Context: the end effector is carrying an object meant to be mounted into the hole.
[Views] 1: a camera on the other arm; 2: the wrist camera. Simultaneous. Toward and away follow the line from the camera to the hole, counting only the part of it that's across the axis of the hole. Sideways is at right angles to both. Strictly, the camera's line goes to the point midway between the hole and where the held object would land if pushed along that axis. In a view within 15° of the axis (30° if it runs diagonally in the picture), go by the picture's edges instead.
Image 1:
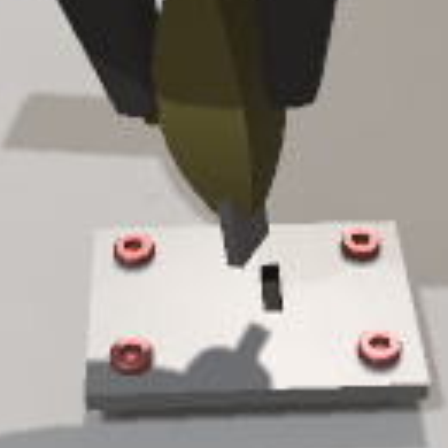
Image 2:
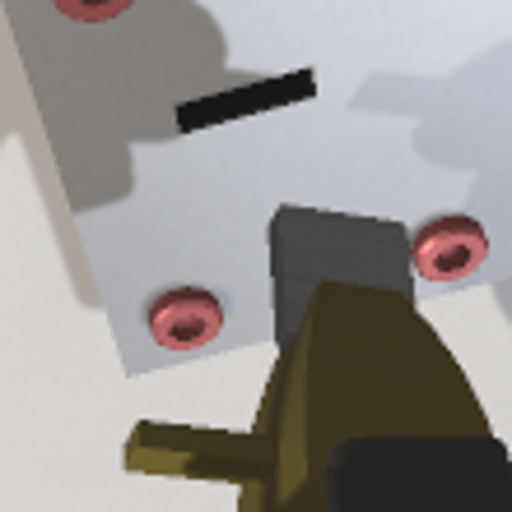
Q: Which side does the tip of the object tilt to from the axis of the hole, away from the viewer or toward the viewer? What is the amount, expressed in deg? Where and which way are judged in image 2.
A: Toward, 8°
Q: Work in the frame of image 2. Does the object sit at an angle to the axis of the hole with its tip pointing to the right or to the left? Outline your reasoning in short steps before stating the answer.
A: Tip at [336, 221]
10 mm back along its center line: [350, 360]
If it were straight, that would be at [378, 339]
The difference has a component of 33.6 px to the left
At about 17.71 px/mm, that's 33.6 / 17.71 = 1.9 mm
Its rear end leans asin(1.9 / 10) = 11° that way, so its tip points to the right
Final answer: Right
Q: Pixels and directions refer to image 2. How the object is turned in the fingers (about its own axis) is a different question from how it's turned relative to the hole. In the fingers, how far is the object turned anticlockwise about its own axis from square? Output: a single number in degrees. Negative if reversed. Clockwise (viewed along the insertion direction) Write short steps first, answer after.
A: Across its tip, its midline runs from [275, 212] to [396, 230]
Square in the fingers, that would run from [272, 221] to [401, 221]
So it's rolled about 13° clockwise
Final answer: -13
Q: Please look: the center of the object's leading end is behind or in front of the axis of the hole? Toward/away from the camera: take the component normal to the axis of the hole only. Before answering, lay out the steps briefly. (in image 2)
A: Image 2: tip at [336, 221], hole at [245, 101]
Image 1: tip at [249, 250], hole at [271, 287]
Let g be the gap along the axis, d the offset away from image 2's camera, and s the offset to the right in image 2
s ≈ 2.9 mm
In image 2 it looks 8.7 mm out along the axis: 0.65 g + 0.76 d - 0.02 s = 8.7
In image 1 it looks 4.5 mm out along the axis: 0.73 g - 0.14 d - 0.66 s = 4.5
Solving: g = 9.4 mm, d = 3.4 mm
Final answer: Behind
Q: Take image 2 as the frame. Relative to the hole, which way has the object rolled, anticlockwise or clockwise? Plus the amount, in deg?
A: Clockwise, 27°
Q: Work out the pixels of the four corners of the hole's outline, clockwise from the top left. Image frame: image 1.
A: [261, 265], [277, 265], [281, 310], [265, 310]
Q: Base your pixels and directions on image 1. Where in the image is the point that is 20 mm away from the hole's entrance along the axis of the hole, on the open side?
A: [274, 163]
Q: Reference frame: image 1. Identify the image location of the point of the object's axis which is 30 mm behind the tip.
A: [208, 18]
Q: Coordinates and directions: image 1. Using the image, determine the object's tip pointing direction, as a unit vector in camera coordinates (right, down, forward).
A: [0.14, 0.83, 0.54]
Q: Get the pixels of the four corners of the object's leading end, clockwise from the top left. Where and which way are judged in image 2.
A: [281, 203], [402, 221], [390, 238], [270, 220]
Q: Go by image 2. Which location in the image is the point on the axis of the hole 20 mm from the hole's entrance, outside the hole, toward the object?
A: [319, 326]
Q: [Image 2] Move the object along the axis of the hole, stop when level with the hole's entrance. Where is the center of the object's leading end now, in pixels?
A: [302, 123]
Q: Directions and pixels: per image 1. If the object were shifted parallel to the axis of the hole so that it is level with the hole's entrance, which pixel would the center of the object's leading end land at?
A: [248, 305]
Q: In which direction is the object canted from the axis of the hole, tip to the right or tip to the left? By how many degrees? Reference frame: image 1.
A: Right, 9°
